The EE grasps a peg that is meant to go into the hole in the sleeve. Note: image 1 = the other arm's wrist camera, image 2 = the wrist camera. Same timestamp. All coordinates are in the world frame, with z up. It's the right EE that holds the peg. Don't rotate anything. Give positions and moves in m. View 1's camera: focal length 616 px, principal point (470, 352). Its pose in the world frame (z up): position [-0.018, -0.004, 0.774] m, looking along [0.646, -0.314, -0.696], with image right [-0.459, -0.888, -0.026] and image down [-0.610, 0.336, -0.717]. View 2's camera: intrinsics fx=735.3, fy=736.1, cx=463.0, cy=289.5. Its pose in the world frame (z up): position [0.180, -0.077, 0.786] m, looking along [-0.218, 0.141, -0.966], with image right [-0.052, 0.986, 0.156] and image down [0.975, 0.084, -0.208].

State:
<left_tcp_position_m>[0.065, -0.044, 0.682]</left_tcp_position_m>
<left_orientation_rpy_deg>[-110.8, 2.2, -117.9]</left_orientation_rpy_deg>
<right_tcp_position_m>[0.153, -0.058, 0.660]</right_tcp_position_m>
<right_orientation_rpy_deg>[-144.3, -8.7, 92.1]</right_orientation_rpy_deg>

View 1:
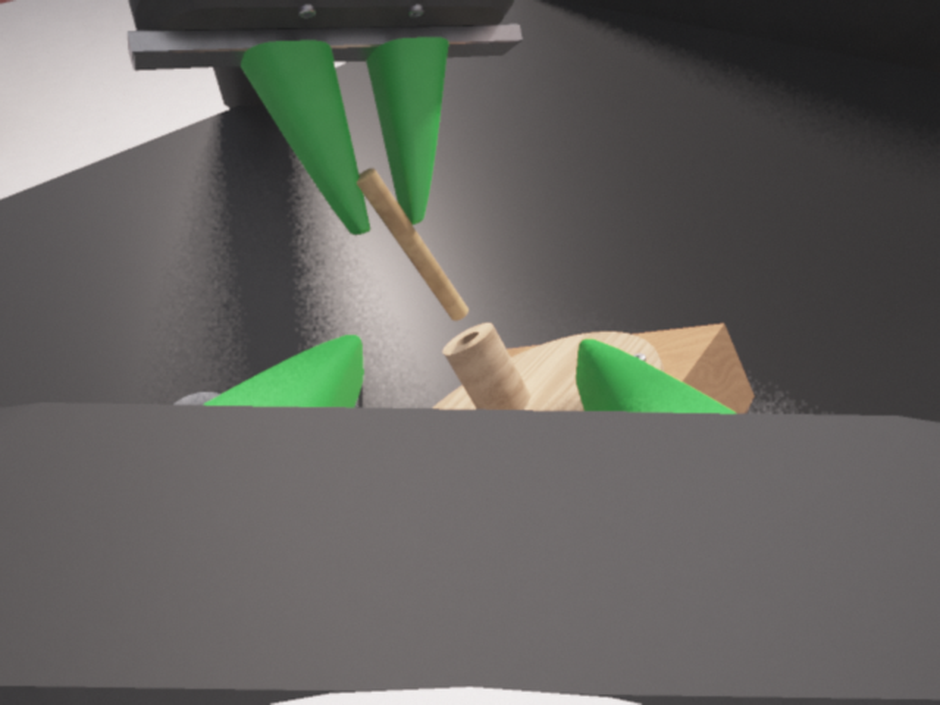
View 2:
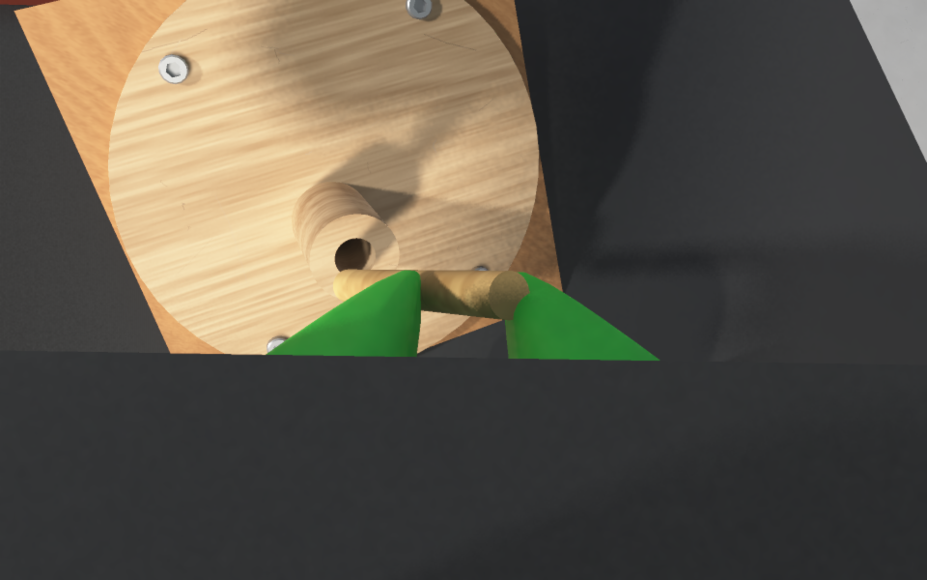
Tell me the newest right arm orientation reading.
[-144.3, -8.7, 92.1]
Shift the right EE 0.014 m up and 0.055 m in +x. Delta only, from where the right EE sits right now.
[0.055, 0.000, 0.014]
